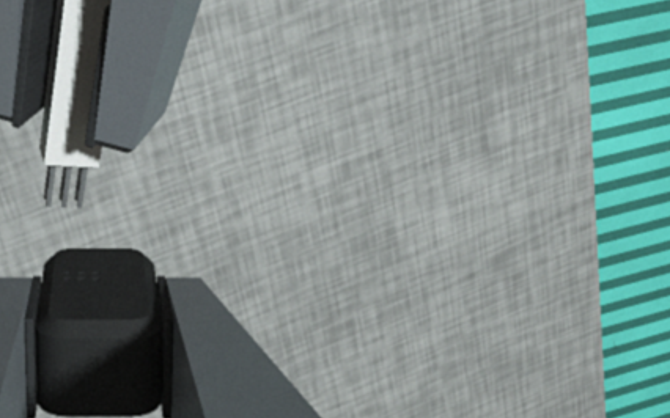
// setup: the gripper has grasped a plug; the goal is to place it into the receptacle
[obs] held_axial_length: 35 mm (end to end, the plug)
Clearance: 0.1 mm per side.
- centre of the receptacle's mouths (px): [81, 275]
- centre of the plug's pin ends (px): [62, 202]
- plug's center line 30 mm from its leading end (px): [87, 21]
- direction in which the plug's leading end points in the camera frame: [-0.14, 0.87, 0.48]
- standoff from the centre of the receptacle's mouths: 14.7 mm
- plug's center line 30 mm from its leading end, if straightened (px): [59, 13]
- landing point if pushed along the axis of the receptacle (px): [63, 285]
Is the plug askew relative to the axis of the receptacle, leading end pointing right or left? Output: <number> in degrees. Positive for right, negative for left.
-8
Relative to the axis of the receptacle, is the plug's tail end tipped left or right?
right
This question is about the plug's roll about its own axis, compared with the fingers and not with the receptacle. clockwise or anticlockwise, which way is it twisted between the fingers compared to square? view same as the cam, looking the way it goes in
anticlockwise
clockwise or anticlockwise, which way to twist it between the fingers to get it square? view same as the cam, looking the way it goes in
clockwise
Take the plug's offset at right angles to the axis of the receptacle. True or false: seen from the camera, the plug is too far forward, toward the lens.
True
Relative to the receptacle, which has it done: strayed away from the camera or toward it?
toward
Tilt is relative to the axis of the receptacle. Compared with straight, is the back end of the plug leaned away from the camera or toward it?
Toward the camera
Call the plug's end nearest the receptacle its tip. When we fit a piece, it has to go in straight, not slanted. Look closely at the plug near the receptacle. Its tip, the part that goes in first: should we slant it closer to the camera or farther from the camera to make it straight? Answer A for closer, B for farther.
A
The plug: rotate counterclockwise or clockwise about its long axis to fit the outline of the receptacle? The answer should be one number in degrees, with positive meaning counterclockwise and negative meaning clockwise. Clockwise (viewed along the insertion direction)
-11
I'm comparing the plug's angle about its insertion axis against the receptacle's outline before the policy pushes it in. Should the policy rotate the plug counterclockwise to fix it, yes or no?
No.
